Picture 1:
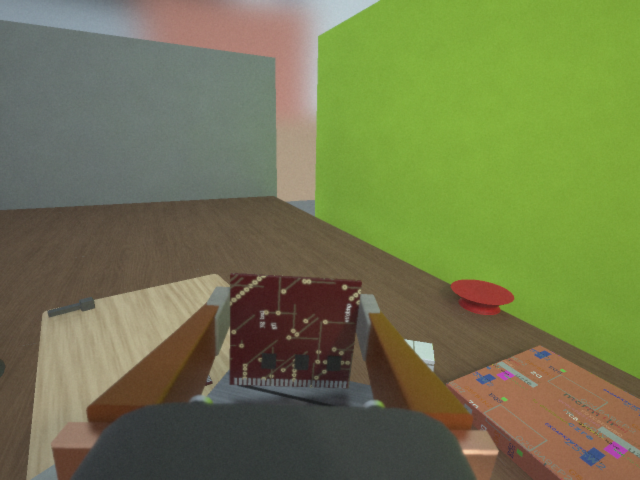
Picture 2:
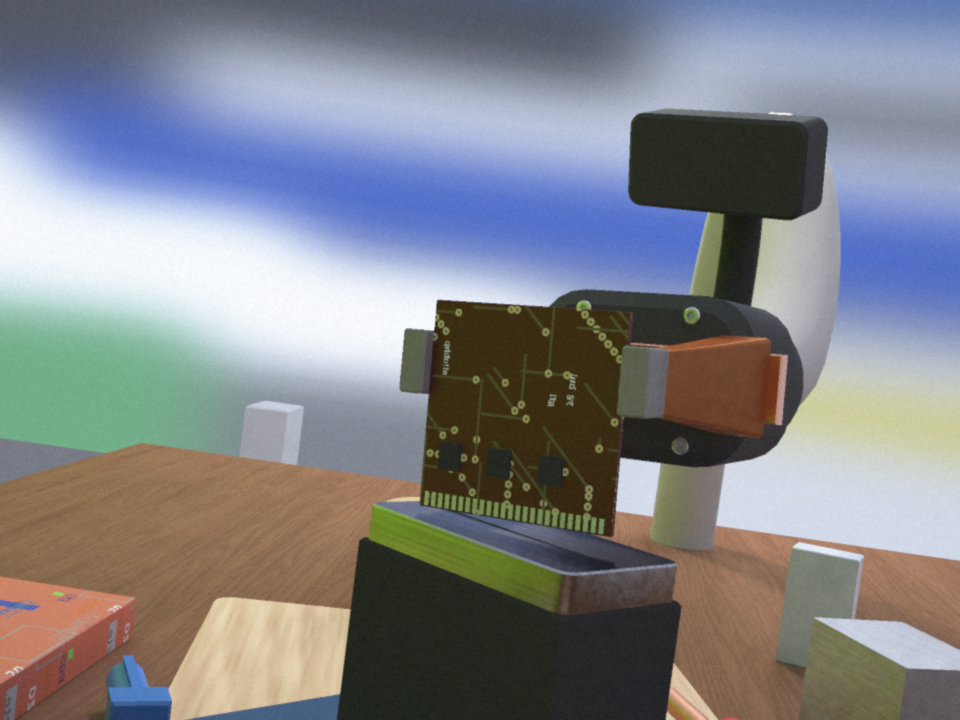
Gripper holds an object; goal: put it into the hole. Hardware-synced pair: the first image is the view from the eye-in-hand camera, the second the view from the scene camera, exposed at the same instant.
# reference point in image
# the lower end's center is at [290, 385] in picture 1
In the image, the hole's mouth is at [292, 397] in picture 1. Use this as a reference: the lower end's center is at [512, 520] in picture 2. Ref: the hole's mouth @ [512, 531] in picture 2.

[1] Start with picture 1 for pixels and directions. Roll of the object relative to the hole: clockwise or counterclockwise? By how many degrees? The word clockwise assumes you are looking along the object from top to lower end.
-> counterclockwise, 19°
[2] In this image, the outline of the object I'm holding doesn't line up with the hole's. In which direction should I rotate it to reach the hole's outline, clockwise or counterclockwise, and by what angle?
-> Clockwise, 19°.
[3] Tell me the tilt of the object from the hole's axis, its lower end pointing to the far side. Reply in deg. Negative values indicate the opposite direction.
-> 1
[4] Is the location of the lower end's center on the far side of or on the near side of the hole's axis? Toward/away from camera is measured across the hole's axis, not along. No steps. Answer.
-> far side
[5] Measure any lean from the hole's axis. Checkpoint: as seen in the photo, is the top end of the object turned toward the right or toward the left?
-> right
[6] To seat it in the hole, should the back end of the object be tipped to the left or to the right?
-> left
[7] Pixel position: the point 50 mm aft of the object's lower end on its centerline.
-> [296, 283]
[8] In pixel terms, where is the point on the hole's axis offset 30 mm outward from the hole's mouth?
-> [292, 337]
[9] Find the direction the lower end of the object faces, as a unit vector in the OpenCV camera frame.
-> [-0.08, 0.96, 0.28]
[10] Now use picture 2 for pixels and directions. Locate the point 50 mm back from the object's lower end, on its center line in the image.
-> [529, 316]
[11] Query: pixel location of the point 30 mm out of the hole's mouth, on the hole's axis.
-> [528, 411]
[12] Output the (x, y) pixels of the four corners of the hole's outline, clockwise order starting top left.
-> [441, 508], [447, 508], [593, 557], [587, 558]
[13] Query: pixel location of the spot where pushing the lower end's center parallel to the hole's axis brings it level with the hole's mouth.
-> [510, 534]
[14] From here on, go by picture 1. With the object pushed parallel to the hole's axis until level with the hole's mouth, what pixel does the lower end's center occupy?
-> [290, 391]
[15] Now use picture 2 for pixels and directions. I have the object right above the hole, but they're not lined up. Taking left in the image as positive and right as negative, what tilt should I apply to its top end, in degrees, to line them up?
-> -3°
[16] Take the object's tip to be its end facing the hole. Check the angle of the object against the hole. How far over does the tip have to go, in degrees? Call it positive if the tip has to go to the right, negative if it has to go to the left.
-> -3°
